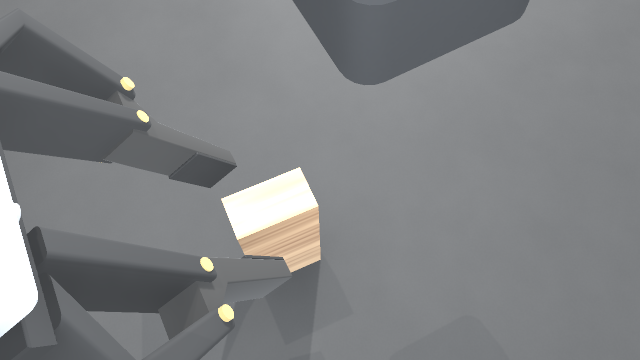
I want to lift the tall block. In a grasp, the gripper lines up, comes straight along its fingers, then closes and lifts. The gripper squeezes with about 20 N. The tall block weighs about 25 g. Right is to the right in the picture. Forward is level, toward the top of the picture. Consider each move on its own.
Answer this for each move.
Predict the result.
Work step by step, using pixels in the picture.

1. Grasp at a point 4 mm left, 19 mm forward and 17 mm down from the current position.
Open fingertips: (224, 155) and (263, 234)
Their height above the table: 44 mm
Way in: a finger hits the tall block at (237, 240).
Answer: A finger hits the tall block on the way in.

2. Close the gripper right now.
Open fingertips: (223, 177) and (267, 267)
Their height above the table: 61 mm
Way in: clear.
The fingers overlap it by 11 mm from their tips.
Width at the pads: 18 mm
Once gripped, the pads press on it head-on.
Weight: about 25 g
Center of mass: (277, 233)
The pads can hold that.
Answer: It's held firmly, and lifts cleanly.

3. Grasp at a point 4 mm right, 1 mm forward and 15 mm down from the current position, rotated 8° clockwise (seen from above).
Open fingertips: (246, 187) and (275, 277)
Their height above the table: 45 mm
Way in: clear.
The fingers overlap it by 27 mm from their tips.
Width at the pads: 18 mm
Once gripped, the pads press on it head-on.
Weight: about 25 g
Center of mass: (277, 233)
The pads can hold that.
Answer: It's held firmly, and lifts cleanly.

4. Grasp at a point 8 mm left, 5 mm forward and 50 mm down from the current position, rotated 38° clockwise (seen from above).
Open fingertips: (233, 290) and (255, 207)
Their height above the table: 11 mm
Way in: clear.
The fingers overlap it by 13 mm from their tips.
They only catch its edge, so the first finger pushes it aside.
Answer: A finger catches its edge, and pushes it aside.

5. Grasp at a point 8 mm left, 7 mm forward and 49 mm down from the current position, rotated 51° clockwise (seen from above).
Open fingertips: (222, 283) and (263, 206)
Their height above the table: 12 mm
Way in: clear.
The fingers overlap it by 11 mm from their tips.
They meet a corner or a slope.
That's too steep for friction to hold.
Answer: It slips out as the fingers close.

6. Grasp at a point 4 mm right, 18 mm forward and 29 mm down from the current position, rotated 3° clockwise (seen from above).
Open fingertips: (249, 168) and (283, 247)
Their height above the table: 32 mm
Way in: a finger hits the tall block at (235, 234).
Answer: A finger hits the tall block on the way in.
